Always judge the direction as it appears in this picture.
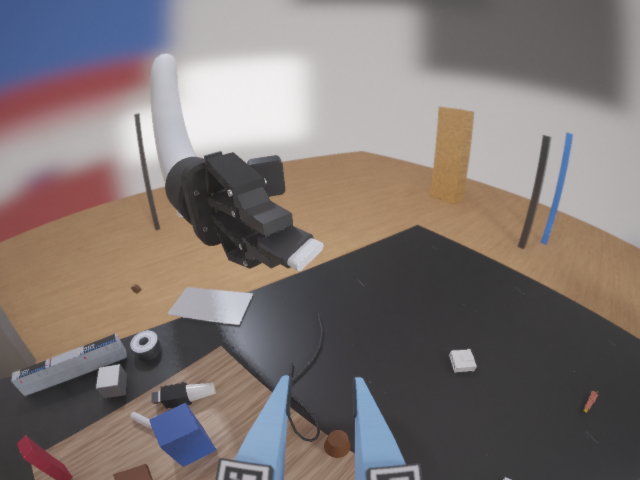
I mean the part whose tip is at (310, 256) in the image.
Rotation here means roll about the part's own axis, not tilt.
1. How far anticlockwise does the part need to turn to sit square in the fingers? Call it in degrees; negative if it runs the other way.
-16

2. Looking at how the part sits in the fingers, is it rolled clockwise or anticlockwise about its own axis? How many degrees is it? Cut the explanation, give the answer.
Anticlockwise, 16 degrees
